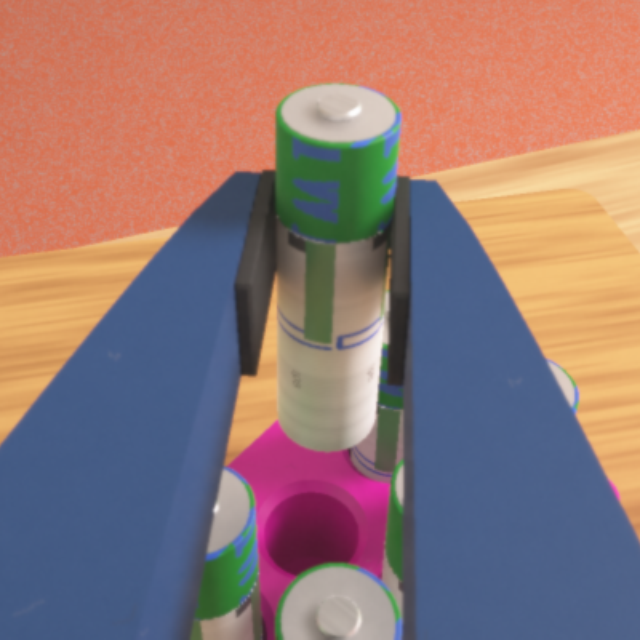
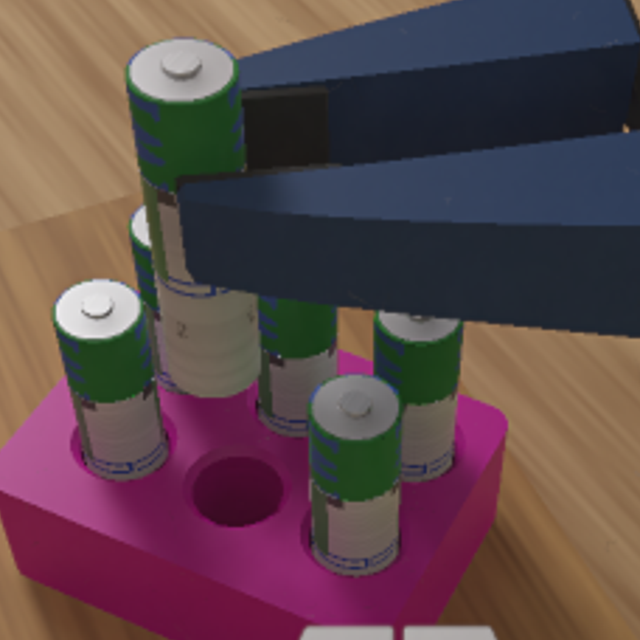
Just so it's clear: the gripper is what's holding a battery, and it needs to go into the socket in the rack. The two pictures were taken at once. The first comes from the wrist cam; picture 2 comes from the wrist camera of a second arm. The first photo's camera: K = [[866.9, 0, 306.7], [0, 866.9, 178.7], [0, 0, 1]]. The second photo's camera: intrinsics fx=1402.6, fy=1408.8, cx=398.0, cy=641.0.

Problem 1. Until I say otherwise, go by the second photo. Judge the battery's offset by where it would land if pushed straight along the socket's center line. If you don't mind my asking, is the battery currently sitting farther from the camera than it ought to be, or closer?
farther
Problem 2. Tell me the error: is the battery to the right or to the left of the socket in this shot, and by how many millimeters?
To the left, 1.8 millimeters
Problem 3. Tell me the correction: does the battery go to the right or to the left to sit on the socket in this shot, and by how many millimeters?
To the right, 1.8 millimeters
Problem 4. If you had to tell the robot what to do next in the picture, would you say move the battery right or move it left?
I'd say move it right.
